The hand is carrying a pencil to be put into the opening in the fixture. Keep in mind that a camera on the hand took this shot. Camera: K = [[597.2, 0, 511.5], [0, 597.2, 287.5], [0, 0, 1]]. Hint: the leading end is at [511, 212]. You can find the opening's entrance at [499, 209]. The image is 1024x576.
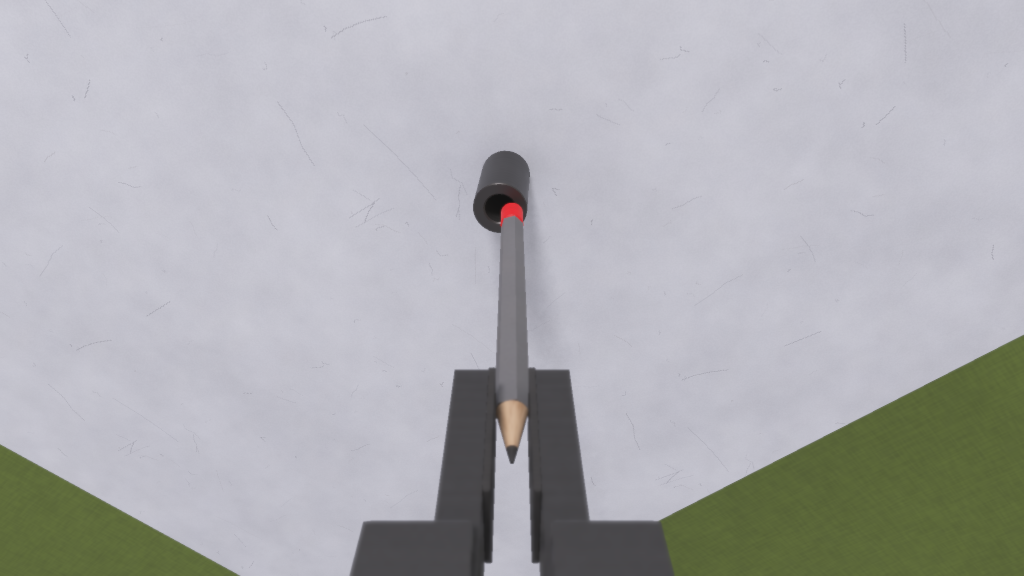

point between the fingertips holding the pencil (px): [511, 401]
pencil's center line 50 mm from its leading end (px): [511, 268]
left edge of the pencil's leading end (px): [503, 211]
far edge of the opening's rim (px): [498, 222]
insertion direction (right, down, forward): [0.05, -0.52, 0.85]
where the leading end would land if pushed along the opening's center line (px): [512, 209]
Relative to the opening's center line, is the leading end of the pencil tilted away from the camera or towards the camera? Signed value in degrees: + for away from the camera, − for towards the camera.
2
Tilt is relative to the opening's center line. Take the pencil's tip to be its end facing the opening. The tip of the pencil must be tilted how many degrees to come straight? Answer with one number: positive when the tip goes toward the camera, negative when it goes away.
+2°
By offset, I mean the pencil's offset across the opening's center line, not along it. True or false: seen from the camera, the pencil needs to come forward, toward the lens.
False
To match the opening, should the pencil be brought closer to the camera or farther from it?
Farther
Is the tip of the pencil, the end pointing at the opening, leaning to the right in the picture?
No
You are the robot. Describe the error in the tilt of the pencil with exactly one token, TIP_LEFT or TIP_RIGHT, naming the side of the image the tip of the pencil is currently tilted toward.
TIP_LEFT
